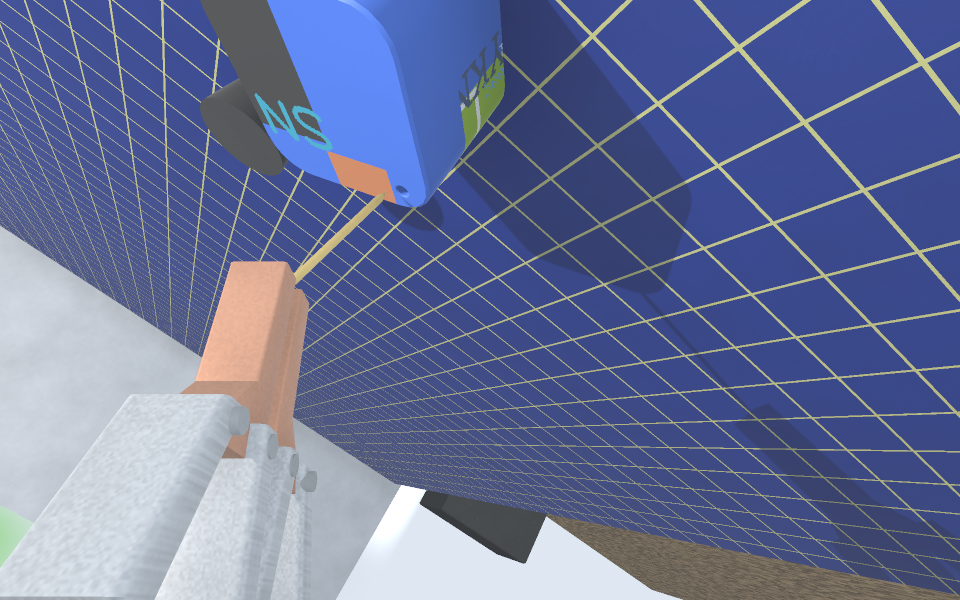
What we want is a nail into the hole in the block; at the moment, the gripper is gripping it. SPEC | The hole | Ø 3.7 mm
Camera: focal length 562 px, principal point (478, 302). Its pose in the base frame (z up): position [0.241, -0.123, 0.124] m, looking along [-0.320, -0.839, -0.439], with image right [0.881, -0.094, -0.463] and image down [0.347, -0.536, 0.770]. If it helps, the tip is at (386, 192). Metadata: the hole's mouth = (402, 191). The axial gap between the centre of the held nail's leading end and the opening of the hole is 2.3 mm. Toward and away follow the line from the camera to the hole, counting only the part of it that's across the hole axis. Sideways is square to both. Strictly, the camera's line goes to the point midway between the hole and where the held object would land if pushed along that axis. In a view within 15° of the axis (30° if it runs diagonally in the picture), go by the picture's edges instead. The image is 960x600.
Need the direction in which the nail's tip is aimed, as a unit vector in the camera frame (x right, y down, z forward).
[0.49, -0.67, 0.56]
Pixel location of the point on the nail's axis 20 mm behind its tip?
(338, 237)
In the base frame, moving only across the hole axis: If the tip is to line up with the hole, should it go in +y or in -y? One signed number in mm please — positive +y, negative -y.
0
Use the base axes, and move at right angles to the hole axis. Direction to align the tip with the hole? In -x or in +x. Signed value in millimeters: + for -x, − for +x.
-4
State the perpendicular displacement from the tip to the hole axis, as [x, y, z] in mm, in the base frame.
[3.7, -0.4, 0.0]
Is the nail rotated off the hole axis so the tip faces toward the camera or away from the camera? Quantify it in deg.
6.6° away
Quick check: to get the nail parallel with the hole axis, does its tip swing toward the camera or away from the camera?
toward
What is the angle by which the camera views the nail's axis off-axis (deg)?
53.8
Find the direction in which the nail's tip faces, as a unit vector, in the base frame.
[0.02, -0.16, -0.99]
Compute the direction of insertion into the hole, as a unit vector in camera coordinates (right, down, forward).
[0.46, -0.77, 0.44]
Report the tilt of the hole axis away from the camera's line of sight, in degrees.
59.1
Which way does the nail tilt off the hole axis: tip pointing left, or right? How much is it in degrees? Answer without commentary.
6.4° right
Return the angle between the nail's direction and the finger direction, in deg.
31.1
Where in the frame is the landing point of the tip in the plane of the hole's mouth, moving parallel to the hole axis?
(390, 186)
